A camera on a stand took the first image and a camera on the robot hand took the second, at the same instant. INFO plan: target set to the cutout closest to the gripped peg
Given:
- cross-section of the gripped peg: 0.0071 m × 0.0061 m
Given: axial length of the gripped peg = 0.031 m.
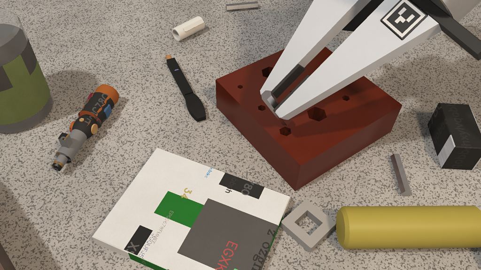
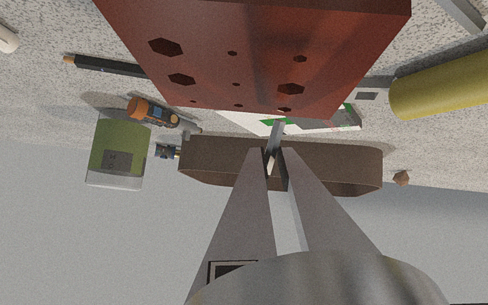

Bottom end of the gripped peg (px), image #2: [280, 120]
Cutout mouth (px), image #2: [284, 109]
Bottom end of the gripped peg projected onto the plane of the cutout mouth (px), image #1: [285, 128]
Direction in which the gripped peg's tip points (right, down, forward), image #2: [0.25, -0.92, -0.29]
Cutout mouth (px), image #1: [285, 131]
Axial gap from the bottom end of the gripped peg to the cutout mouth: 6.9 mm
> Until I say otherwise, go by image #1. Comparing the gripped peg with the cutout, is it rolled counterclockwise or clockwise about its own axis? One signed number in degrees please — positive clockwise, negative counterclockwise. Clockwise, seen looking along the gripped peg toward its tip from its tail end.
2
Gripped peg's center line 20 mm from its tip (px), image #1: [273, 104]
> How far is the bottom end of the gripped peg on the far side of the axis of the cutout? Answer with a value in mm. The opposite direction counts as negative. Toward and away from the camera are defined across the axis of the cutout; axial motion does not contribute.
2.4
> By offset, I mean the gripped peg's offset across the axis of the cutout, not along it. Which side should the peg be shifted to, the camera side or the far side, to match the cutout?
The camera side, 2.4 mm.
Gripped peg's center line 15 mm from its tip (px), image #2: [272, 146]
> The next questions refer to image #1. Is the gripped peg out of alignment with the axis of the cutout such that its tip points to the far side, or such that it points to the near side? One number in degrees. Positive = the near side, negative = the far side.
-14
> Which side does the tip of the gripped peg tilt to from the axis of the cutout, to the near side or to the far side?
Far side
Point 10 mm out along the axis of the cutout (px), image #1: [287, 120]
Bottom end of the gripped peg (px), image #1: [286, 121]
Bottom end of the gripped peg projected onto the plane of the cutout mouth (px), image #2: [281, 108]
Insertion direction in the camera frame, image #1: [-0.02, 0.65, 0.76]
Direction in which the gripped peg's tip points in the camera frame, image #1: [0.46, 0.47, 0.75]
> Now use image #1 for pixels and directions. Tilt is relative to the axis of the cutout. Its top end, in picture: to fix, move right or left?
right
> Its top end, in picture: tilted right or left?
left
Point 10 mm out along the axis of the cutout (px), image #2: [283, 127]
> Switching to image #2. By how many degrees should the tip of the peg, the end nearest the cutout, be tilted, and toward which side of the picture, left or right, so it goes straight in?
12° to the left
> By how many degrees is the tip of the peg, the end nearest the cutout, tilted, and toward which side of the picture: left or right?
12° to the right
